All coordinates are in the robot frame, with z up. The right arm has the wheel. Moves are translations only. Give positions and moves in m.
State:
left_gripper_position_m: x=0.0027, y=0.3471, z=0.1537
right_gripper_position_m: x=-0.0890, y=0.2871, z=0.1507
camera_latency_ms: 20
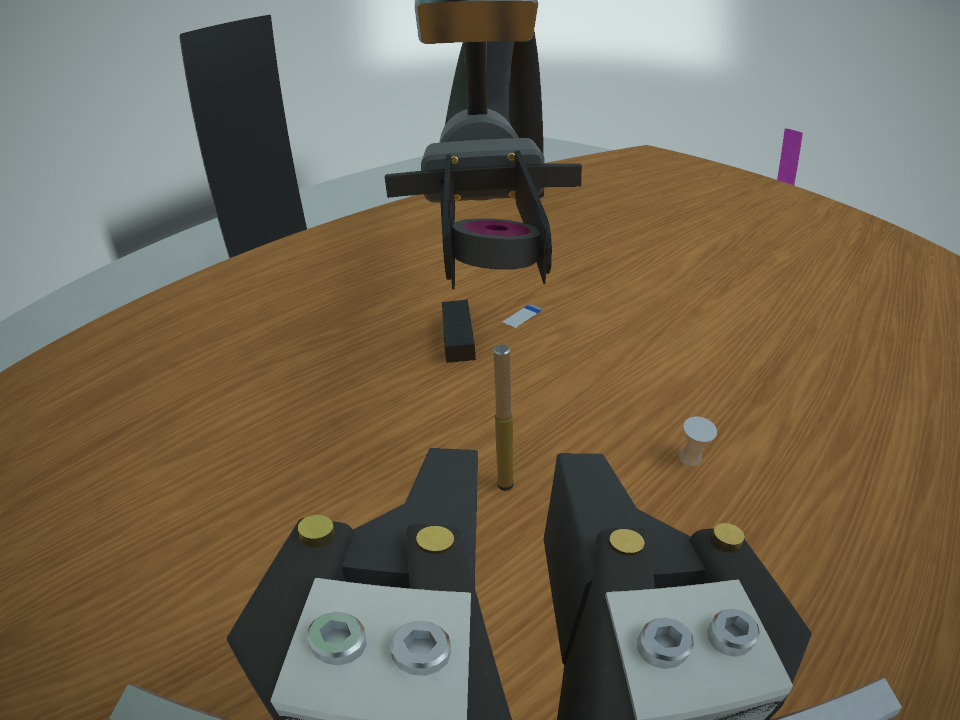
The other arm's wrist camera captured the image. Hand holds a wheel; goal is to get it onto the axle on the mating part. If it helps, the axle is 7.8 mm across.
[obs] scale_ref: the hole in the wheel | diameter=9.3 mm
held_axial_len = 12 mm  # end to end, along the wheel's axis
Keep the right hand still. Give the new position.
x=-0.0890, y=0.2871, z=0.1507
